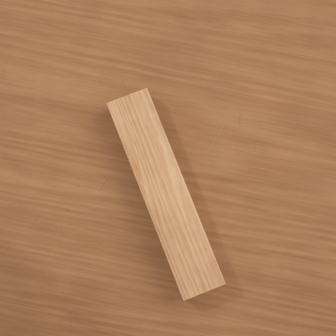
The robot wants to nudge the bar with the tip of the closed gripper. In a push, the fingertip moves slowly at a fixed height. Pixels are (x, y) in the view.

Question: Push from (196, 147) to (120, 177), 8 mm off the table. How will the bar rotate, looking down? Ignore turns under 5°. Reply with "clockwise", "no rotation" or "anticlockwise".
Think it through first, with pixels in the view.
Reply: In the view, it goes mostly left.
The center of mass is at (164, 192).
The push's line passes above the center of mass.
Pushing left, above the center of mass, turns it counterclockwise.
Answer: anticlockwise
